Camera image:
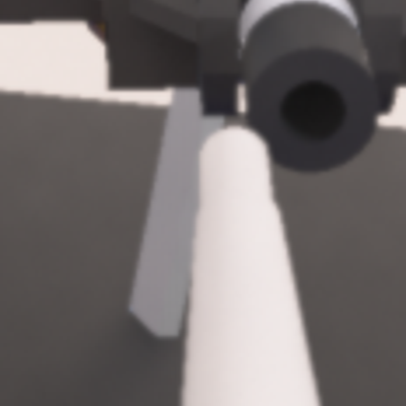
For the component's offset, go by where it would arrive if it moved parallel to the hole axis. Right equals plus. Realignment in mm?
9 mm
